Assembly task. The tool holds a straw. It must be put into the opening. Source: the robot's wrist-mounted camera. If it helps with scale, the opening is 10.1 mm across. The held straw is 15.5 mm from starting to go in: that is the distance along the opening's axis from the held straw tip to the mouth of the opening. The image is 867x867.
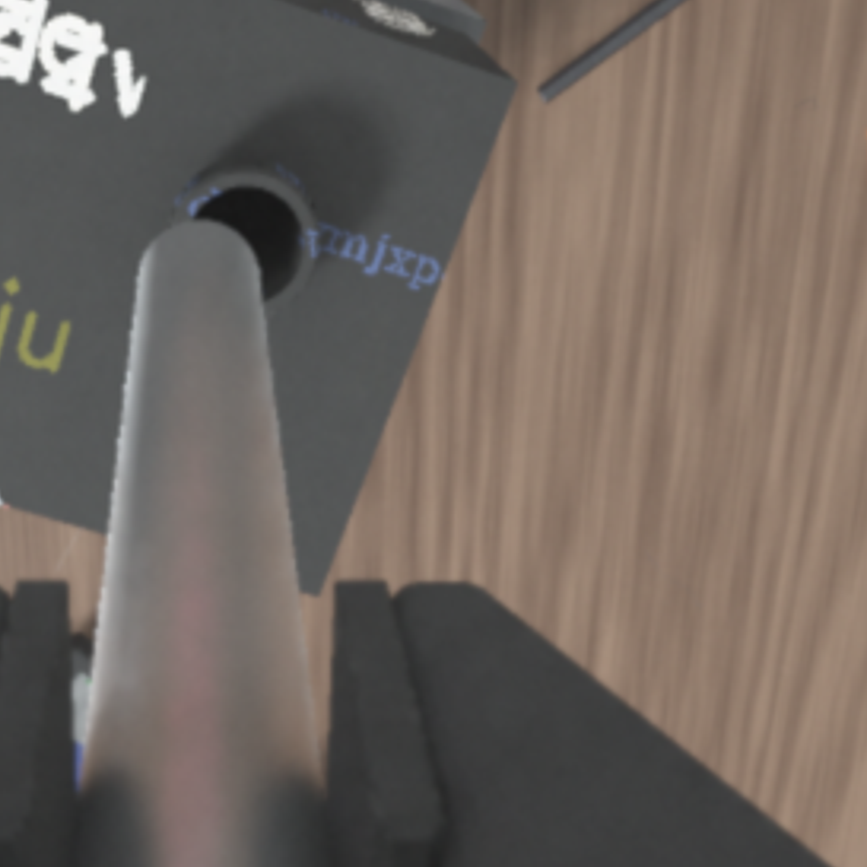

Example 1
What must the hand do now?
Shift the straw 3.9 mm right and 1.1 mm toward the bottom of the picture. Then guide it straight in.
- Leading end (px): (199, 280)
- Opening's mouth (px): (245, 246)
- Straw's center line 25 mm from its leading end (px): (199, 381)
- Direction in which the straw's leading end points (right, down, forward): [0.00, -0.47, 0.88]
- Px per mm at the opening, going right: 11.8
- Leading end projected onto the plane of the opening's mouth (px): (198, 233)
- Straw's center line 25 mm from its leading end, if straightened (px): (199, 381)
